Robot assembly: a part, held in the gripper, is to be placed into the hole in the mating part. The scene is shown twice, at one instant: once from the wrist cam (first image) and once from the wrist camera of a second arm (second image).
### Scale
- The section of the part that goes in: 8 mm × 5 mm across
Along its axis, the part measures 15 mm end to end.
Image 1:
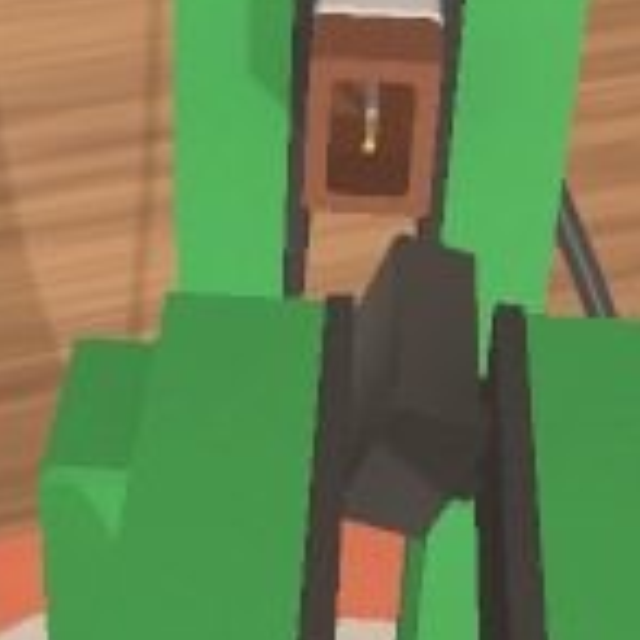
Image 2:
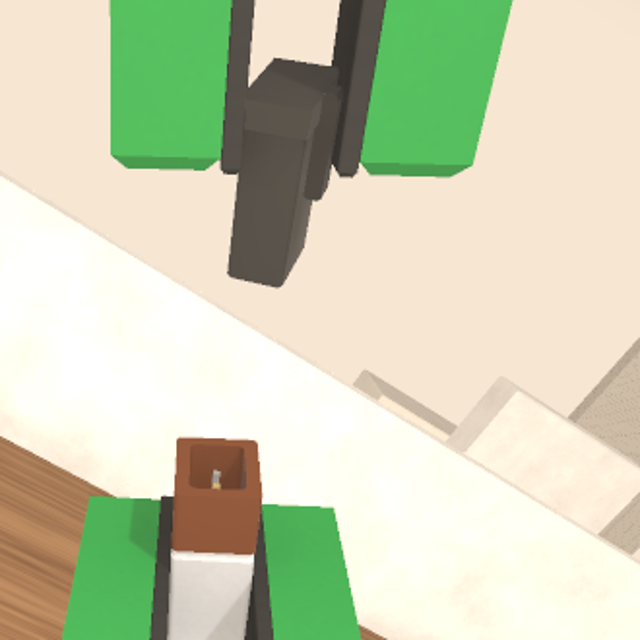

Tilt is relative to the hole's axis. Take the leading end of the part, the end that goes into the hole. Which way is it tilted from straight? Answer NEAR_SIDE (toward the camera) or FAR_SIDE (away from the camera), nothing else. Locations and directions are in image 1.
NEAR_SIDE
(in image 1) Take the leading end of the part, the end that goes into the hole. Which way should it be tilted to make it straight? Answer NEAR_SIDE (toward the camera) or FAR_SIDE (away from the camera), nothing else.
FAR_SIDE
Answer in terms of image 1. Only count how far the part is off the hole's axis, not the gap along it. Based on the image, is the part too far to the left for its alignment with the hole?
No
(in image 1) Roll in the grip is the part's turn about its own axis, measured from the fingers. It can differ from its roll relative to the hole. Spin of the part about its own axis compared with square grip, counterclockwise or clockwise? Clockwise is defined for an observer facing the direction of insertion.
clockwise
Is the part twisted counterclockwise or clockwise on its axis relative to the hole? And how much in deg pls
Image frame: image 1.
18° clockwise
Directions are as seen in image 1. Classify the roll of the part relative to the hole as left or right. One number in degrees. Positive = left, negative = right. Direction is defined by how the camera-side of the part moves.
-18
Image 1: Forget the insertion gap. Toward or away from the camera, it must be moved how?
Away from the camera
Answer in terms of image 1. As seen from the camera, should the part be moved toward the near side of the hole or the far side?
far
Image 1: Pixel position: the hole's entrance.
(370, 139)
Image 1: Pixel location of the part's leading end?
(411, 287)
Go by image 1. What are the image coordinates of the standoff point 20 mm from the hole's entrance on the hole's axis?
(361, 304)
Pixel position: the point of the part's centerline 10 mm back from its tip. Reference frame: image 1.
(411, 414)
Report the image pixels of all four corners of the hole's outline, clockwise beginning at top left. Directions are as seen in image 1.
(331, 78), (417, 83), (408, 198), (324, 193)
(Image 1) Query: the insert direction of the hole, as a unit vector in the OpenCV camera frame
[0.09, -0.61, 0.79]
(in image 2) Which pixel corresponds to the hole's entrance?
(217, 466)
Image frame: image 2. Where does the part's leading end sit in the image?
(266, 262)
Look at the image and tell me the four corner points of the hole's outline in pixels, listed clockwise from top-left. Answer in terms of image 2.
(190, 444), (244, 446), (247, 490), (189, 487)
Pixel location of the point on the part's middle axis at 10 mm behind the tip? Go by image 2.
(283, 145)
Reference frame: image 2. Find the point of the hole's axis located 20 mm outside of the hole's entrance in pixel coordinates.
(234, 269)
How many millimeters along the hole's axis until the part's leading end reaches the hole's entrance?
20.1 mm
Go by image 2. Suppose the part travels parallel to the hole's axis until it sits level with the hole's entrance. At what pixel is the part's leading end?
(245, 459)
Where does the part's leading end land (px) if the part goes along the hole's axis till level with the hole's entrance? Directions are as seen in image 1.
(414, 121)
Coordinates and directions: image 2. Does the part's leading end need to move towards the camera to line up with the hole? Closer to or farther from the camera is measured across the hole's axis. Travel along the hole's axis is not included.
yes
